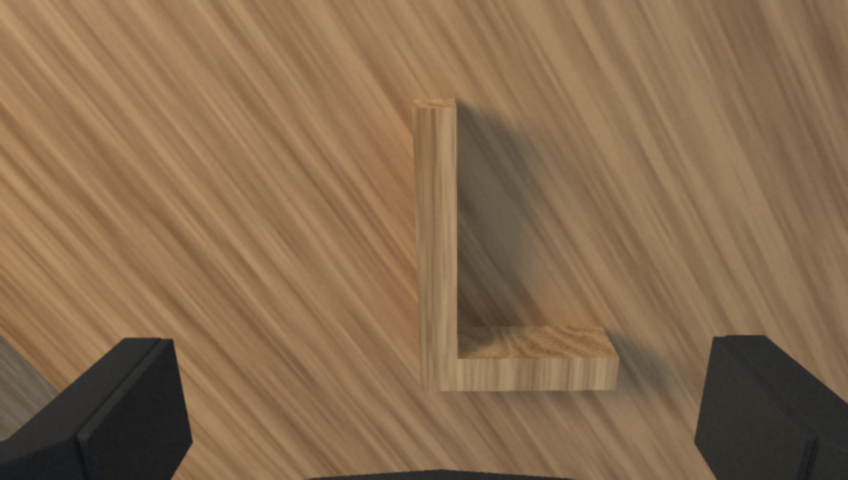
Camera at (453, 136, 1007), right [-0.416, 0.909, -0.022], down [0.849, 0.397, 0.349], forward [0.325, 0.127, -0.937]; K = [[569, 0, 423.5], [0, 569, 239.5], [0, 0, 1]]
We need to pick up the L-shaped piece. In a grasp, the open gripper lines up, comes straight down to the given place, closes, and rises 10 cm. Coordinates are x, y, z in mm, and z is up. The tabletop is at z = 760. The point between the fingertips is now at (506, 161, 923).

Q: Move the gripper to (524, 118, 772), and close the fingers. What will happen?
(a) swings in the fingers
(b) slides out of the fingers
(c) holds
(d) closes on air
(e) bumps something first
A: e
